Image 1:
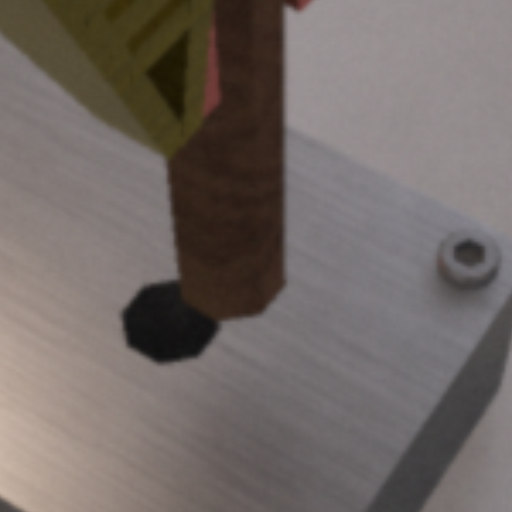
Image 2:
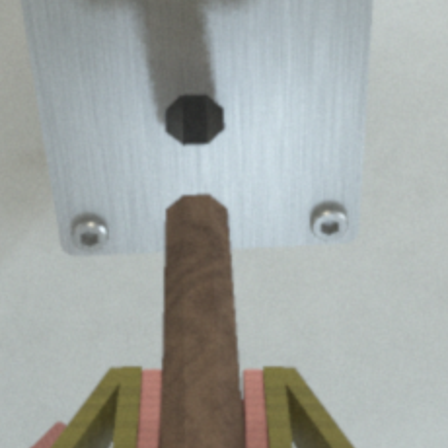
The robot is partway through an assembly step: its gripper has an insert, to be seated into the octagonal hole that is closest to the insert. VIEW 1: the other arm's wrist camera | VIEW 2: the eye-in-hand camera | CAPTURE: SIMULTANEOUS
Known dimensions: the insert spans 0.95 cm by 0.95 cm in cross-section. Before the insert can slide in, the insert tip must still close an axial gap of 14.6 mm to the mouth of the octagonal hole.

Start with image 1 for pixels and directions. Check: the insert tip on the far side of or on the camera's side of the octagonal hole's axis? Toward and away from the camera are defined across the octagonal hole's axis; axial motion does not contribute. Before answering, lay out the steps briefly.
Image 1: leading end at x=231, y=279, octagonal hole at x=170, y=320
Image 2: leading end at x=196, y=216, octagonal hole at x=194, y=120
Let g be the gap along the axis, d the offset away from image 1's camera, and s the offset to the right in image 1
s ≈ 6.2 mm
In image 1 it looks 3.1 mm out along the axis: 0.53 g + 0.85 d - 0.03 s = 3.1
In image 2 it looks 14.7 mm out along the axis: 0.54 g - 0.55 d + 0.64 s = 14.7
Solving: g = 14.6 mm, d = -5.2 mm
Answer: Camera's side

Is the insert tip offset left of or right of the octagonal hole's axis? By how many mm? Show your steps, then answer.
Leading end at x=231, y=279, octagonal hole at x=170, y=320
Gap along the axis ≈ 14.6 mm
Pushed straight in, it lands at x=236, y=359
Its miss has a component of 61.4 px right
Scale that way ≈ 9.91 px/mm
Offset = 61.4 / 9.91 = 6.2 mm
Answer: Right, 6.2 mm
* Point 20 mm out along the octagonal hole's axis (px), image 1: x=156, y=204
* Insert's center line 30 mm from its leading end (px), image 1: x=218, y=60
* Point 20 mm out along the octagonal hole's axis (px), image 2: x=196, y=195
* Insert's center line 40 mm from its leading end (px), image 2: x=202, y=431
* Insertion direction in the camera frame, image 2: [-0.02, -0.54, 0.84]
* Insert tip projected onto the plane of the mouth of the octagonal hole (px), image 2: x=195, y=161
